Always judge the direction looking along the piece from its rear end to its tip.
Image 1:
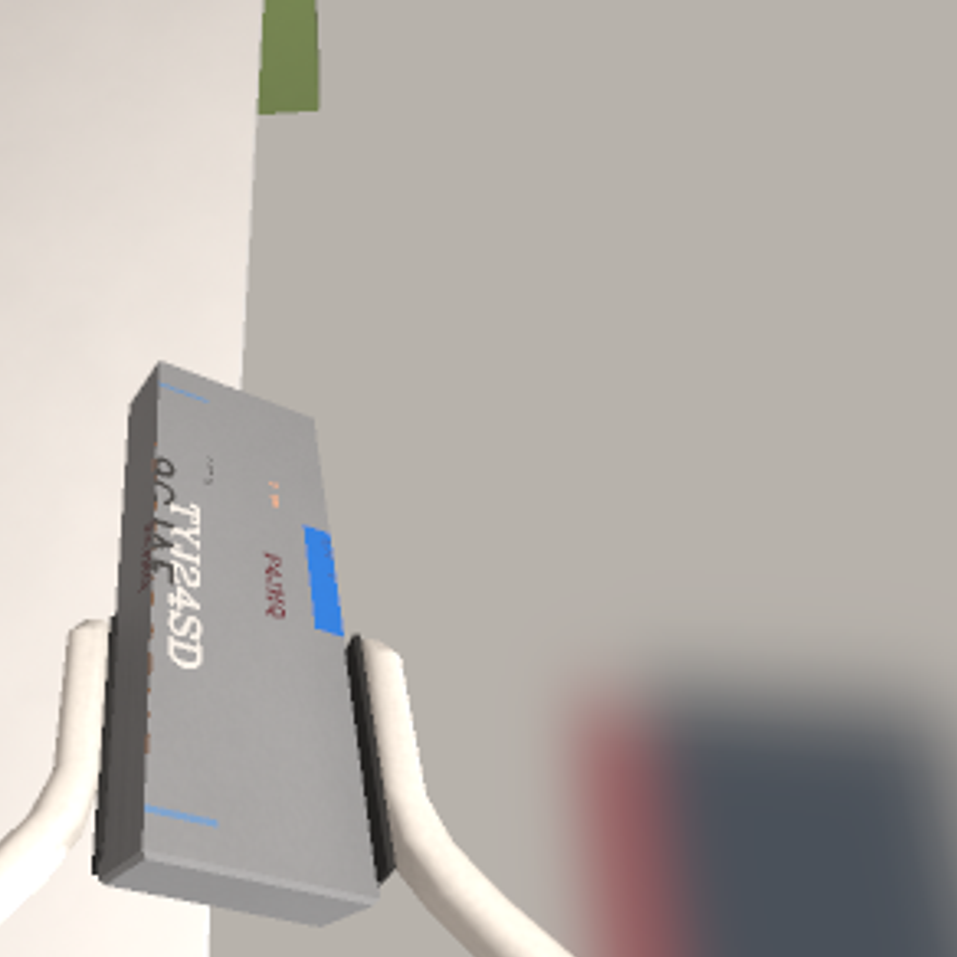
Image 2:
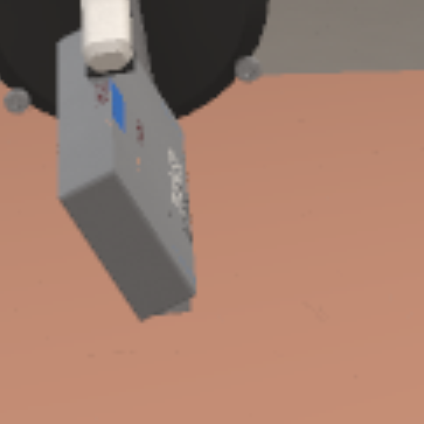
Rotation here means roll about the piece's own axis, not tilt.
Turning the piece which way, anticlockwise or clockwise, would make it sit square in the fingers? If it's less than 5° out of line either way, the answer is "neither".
Anticlockwise
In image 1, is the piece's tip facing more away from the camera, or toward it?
Away
